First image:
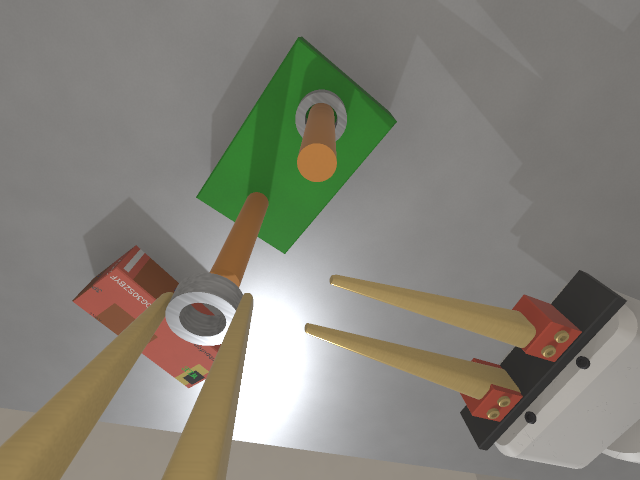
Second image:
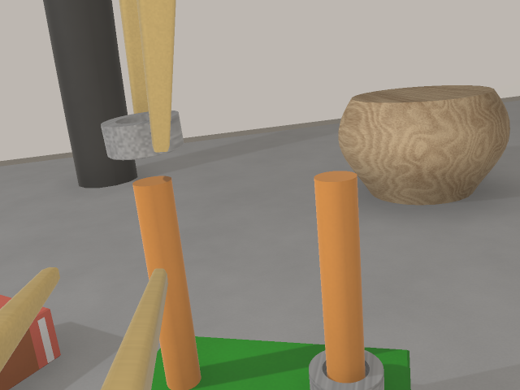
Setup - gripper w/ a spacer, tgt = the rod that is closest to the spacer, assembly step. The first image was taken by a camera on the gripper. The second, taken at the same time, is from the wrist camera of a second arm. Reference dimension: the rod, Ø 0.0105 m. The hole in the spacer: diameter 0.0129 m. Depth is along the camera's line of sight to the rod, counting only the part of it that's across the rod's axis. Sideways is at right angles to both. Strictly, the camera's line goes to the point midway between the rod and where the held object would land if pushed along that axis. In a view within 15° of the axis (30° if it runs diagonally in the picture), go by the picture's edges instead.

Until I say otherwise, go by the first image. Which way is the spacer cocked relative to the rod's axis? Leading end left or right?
left
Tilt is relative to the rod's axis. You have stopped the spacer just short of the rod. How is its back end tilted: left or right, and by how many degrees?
Right, 3°
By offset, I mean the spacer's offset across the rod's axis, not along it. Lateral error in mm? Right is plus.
-1.5 mm
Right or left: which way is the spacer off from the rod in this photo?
It's off to the left.
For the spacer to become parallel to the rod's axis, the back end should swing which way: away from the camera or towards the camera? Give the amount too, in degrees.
towards, 1°
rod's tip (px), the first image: [223, 283]
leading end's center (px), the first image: [210, 299]
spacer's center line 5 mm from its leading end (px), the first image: [206, 311]
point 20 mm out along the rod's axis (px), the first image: [204, 326]
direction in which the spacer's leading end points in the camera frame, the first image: [-0.01, -0.53, 0.85]
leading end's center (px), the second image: [146, 149]
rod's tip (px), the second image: [152, 181]
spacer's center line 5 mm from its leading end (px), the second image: [142, 131]
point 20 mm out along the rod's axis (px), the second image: [140, 107]
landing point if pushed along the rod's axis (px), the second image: [151, 179]
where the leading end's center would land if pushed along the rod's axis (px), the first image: [217, 282]
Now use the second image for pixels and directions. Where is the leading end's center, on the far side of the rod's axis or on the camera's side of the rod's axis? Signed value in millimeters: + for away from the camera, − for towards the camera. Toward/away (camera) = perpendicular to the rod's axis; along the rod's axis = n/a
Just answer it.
1.7
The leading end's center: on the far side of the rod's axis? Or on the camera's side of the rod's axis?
far side
